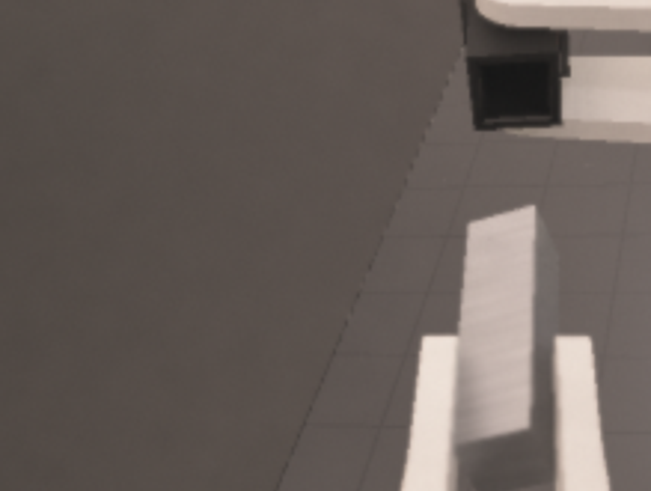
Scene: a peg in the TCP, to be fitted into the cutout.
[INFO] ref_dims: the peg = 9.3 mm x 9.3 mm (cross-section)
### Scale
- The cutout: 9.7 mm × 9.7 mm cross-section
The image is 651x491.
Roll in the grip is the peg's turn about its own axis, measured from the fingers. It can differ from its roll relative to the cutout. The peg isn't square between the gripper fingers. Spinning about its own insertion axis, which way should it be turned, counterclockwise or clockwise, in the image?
clockwise
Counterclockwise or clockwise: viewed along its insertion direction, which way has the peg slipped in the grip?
It has slipped counterclockwise in the grip.
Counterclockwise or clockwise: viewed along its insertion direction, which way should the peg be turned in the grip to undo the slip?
It should be turned clockwise in the grip.
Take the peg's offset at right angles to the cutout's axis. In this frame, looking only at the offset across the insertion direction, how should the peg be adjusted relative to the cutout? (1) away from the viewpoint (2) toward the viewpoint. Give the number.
2
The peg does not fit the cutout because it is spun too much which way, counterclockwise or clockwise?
counterclockwise
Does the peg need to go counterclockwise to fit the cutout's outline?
No
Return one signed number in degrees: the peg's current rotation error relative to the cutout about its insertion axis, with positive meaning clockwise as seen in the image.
-16.6
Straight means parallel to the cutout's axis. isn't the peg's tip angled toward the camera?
no
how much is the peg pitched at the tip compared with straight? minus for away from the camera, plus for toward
-1.7°
